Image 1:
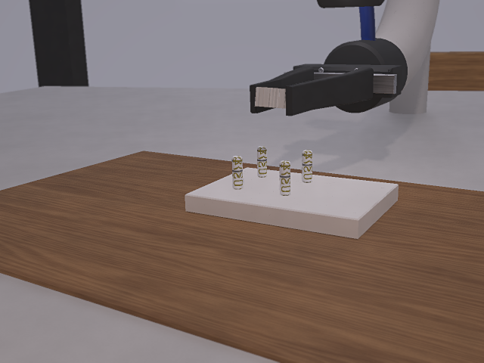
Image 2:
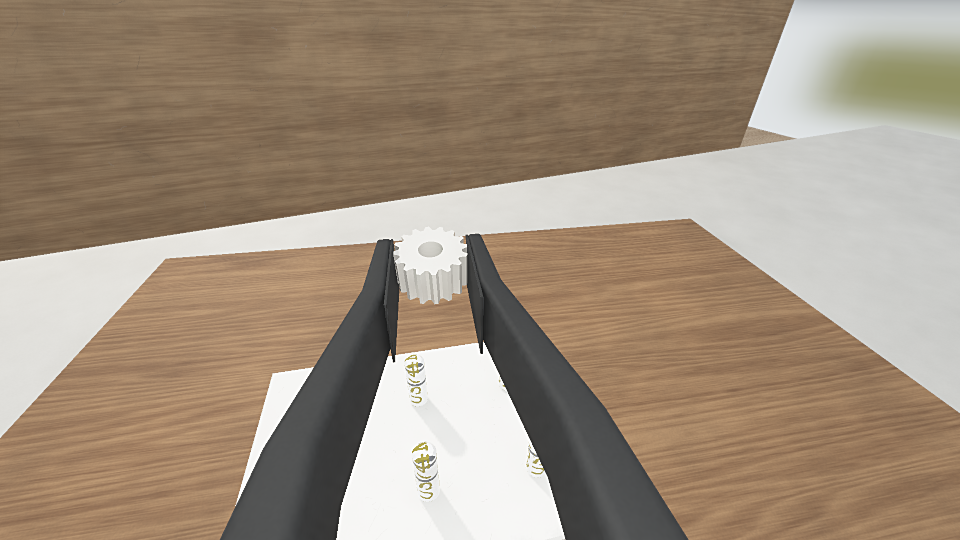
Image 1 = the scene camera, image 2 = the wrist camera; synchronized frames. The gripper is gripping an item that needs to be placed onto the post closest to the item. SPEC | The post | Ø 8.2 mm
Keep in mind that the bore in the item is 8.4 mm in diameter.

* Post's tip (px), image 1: (285, 161)
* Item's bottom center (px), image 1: (271, 107)
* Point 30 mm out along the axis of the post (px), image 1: (284, 121)
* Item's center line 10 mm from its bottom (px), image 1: (273, 93)
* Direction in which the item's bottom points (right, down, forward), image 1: [-0.08, 0.99, 0.13]
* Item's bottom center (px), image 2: (433, 278)
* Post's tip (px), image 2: (414, 360)
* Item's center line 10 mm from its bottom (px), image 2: (431, 257)
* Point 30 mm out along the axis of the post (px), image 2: (407, 303)
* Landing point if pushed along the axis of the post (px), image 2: (438, 355)
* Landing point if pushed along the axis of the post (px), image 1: (272, 160)
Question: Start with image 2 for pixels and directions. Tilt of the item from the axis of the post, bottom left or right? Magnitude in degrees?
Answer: 1° right
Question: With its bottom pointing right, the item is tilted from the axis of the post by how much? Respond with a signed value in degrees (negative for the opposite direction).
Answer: +1
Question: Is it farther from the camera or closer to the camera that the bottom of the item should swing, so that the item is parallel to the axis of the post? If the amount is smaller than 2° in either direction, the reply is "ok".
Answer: Closer
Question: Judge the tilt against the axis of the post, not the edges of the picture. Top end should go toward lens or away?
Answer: away
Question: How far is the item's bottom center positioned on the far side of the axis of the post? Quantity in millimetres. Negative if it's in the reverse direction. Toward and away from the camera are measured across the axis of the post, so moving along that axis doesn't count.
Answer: +0.7
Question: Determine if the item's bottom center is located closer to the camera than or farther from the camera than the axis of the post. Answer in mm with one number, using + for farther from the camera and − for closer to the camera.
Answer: +0.7
